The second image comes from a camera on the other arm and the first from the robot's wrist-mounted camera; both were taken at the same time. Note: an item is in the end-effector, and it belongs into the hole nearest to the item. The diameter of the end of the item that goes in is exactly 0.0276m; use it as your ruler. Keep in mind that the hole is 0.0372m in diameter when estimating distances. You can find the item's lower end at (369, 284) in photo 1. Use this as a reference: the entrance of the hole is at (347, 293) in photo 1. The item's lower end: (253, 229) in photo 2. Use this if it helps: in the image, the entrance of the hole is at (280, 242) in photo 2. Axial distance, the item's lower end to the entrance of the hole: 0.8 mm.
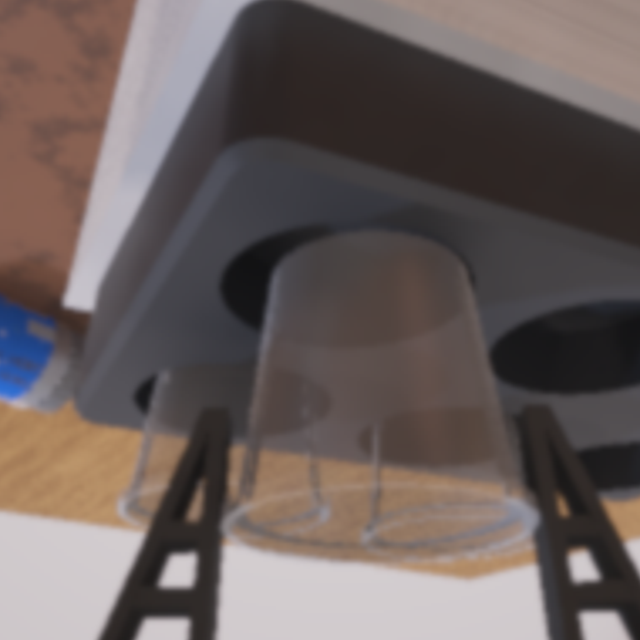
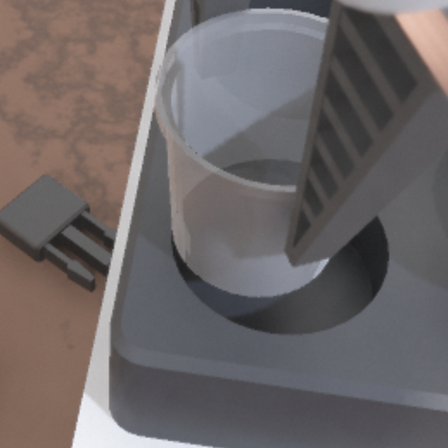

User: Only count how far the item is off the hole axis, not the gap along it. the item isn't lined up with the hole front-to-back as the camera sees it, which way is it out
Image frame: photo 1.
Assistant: forward, toward the camera

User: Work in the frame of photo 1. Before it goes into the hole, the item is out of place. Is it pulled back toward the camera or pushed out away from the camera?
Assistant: Pulled back
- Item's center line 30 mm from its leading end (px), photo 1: (378, 509)
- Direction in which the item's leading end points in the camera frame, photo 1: [-0.01, -0.78, 0.63]
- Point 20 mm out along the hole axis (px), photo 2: (298, 164)
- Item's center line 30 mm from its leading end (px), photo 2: (278, 105)
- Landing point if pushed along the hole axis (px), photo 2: (252, 232)
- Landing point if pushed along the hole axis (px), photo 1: (369, 279)
